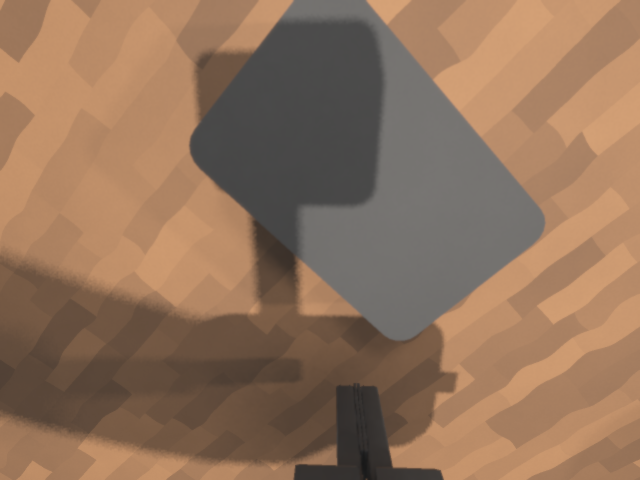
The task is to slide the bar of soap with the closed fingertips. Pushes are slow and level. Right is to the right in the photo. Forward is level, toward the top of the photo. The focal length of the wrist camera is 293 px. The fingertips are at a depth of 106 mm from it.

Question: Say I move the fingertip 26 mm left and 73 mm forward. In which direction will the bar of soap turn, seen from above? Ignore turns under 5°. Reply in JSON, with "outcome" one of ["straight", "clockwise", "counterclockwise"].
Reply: {"outcome": "clockwise"}

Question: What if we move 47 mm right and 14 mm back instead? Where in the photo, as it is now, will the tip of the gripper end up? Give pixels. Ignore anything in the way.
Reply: [481, 428]

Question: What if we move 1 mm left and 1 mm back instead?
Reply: [353, 397]

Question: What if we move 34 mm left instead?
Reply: [262, 393]

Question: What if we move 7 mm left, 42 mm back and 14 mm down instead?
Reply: [333, 444]
